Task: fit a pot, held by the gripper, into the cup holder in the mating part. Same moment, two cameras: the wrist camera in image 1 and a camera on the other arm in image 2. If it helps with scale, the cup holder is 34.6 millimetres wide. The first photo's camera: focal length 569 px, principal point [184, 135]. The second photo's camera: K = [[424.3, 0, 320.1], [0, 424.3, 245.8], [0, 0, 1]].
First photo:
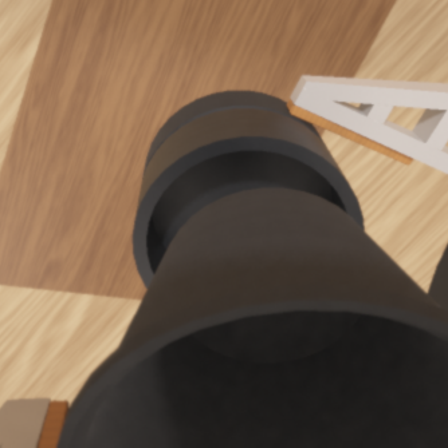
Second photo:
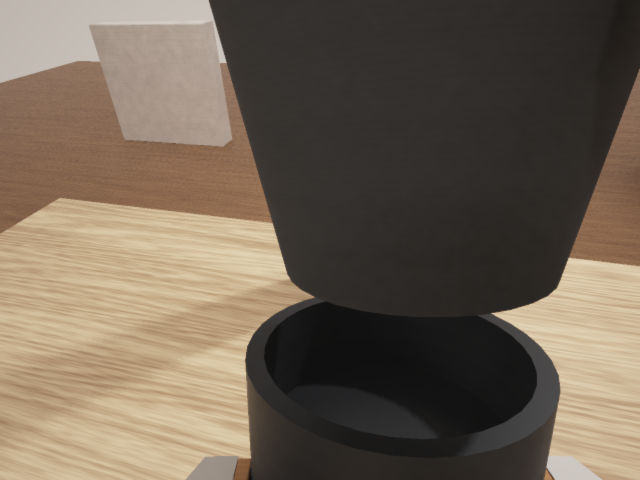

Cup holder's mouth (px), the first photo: [248, 244]
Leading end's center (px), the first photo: [268, 281]
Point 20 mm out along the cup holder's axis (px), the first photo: [262, 322]
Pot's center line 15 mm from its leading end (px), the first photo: [279, 356]
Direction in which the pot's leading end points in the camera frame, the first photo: [0.04, -0.38, 0.92]
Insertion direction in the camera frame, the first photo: [0.01, -0.35, 0.94]
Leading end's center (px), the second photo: [414, 261]
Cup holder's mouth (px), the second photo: [393, 346]
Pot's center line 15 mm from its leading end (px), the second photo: [416, 136]
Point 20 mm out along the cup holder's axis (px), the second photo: [402, 198]
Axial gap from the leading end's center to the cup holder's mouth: 12 mm
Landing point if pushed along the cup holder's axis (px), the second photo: [408, 350]
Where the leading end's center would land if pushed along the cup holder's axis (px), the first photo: [258, 238]

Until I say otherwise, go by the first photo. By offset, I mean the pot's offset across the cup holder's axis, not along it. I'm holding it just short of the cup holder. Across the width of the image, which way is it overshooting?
To the right.

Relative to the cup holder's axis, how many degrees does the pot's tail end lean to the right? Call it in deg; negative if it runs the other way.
-2

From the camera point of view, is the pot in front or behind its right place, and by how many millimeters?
In front, 1 mm

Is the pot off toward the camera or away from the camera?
toward the camera

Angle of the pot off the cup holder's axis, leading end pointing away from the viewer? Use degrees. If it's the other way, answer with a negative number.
-2

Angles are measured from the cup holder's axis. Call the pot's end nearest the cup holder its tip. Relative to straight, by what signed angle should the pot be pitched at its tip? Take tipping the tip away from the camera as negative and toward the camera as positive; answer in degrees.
-2°

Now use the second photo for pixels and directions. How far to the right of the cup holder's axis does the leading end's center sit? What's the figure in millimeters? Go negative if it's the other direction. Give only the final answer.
2

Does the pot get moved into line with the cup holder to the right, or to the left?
left

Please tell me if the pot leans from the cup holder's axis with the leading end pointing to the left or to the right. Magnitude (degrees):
3° right

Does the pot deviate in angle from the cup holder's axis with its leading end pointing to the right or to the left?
Right
